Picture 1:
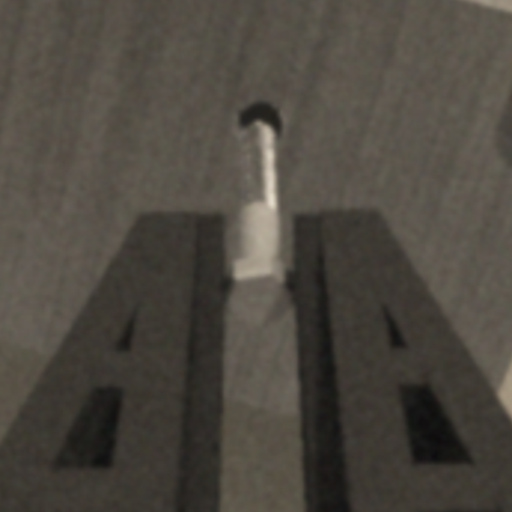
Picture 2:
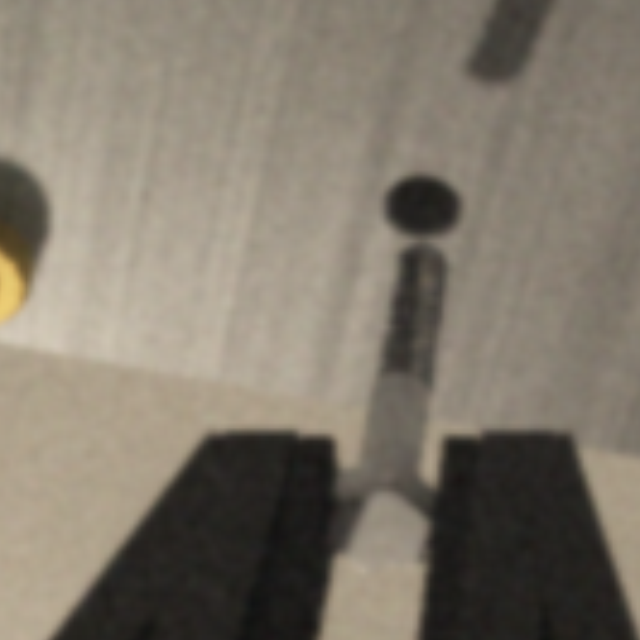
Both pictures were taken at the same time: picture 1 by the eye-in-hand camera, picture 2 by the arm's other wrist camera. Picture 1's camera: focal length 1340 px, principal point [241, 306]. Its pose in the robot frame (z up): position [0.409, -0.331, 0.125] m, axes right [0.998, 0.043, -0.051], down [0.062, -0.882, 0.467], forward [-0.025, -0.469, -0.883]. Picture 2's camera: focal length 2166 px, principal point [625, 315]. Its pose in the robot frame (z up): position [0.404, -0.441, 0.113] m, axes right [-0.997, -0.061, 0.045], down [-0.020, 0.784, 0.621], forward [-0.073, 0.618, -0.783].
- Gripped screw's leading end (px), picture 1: [257, 138]
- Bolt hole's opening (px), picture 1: [260, 125]
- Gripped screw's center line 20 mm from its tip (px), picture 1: [259, 271]
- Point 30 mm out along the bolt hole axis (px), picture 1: [242, 283]
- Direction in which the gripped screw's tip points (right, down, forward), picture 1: [0.00, -0.57, 0.82]
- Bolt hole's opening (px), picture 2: [423, 207]
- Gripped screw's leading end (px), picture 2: [421, 264]
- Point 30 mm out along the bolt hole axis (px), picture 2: [403, 600]
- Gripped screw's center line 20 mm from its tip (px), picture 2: [386, 482]
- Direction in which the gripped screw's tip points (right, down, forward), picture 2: [0.00, -0.52, 0.85]
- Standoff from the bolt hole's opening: 4.5 mm
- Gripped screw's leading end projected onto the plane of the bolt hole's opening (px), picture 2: [424, 215]
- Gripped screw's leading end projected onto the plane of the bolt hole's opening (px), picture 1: [260, 119]
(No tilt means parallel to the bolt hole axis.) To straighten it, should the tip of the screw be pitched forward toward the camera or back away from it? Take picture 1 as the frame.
The tip should be pitched back away from the camera.
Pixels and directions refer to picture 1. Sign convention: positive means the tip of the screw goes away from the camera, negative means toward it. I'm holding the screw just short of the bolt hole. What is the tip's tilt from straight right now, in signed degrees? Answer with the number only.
-7
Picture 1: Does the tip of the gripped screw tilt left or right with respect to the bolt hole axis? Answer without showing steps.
Left
